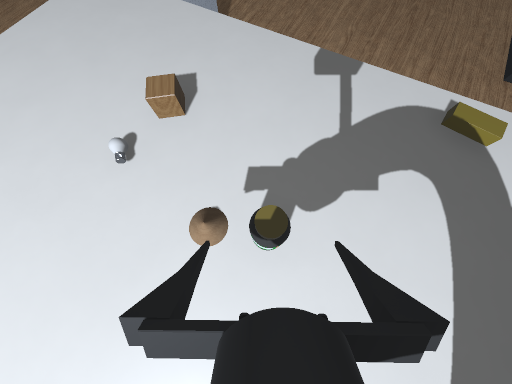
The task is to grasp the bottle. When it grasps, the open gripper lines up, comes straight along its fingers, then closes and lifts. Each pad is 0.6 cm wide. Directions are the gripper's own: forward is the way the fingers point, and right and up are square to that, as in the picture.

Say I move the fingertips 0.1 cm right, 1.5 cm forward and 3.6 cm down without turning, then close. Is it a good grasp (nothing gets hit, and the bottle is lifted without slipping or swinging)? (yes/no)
no

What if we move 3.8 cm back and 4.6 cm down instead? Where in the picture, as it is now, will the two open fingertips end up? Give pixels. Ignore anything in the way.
(203, 321) and (344, 323)

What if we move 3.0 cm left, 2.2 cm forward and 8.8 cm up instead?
(170, 136) and (302, 135)
